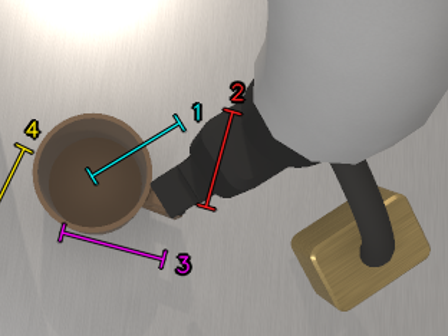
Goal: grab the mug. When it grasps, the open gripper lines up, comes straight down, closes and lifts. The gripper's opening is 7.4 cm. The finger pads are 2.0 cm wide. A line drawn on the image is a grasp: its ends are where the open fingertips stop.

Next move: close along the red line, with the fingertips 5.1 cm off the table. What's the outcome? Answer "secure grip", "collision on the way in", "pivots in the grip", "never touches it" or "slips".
never touches it
